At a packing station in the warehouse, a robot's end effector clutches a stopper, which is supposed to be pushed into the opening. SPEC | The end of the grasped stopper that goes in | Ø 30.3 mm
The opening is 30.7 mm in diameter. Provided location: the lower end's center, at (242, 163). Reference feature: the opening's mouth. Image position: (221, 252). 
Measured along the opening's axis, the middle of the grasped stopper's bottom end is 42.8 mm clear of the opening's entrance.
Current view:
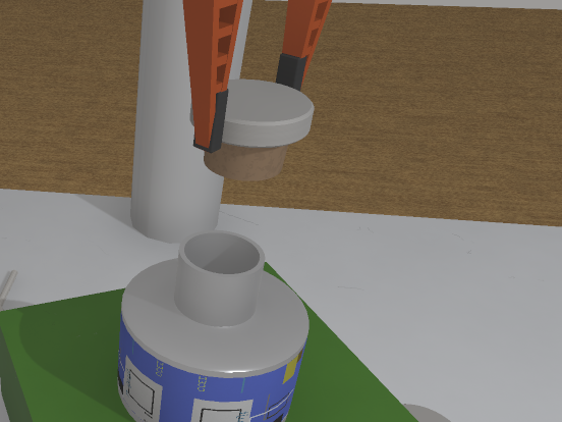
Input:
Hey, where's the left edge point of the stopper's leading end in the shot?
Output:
(203, 158)
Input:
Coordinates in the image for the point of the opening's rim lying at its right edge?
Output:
(259, 258)
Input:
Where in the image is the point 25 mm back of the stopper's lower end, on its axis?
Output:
(252, 99)
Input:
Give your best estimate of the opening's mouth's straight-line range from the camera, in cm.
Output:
29.5 cm
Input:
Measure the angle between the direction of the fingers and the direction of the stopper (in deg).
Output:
0.0°
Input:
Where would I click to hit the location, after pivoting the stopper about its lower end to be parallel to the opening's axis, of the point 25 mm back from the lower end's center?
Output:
(252, 99)
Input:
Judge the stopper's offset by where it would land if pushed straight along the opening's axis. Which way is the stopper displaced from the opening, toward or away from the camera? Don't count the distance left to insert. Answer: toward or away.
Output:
toward
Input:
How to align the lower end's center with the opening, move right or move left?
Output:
Left
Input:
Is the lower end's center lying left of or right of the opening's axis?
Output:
Right
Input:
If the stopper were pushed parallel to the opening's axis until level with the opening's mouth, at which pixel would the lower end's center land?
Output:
(227, 257)
